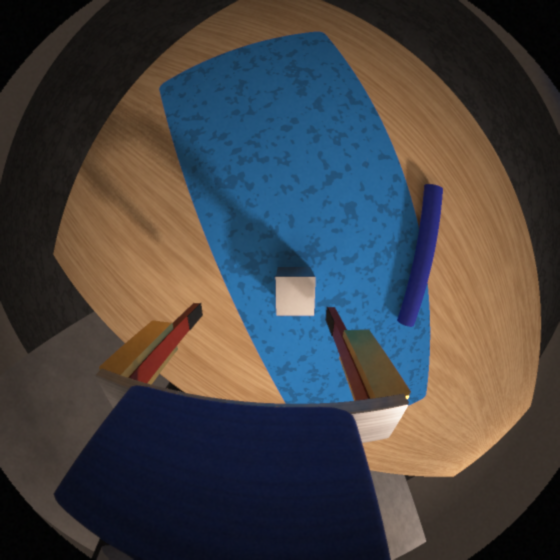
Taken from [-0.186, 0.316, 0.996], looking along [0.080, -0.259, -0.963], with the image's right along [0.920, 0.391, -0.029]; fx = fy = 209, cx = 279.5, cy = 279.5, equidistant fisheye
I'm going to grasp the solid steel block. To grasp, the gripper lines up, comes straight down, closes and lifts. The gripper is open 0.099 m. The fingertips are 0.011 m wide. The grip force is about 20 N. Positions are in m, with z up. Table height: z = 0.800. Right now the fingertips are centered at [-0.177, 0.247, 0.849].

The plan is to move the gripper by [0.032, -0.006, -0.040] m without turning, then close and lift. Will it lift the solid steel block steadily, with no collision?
No.

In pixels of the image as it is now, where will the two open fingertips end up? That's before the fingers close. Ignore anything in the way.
[244, 310] and [343, 312]
